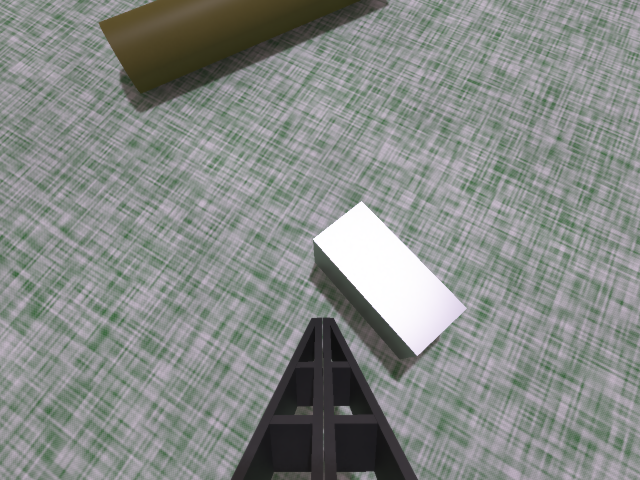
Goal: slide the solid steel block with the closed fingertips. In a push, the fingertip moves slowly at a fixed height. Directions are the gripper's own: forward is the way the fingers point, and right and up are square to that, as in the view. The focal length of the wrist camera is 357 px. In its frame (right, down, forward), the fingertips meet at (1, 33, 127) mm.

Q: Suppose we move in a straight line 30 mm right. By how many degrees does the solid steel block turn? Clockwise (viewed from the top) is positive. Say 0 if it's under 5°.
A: -19

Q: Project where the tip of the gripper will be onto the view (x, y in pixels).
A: (408, 330)

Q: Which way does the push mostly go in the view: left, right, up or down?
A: right

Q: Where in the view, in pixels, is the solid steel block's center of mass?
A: (381, 282)
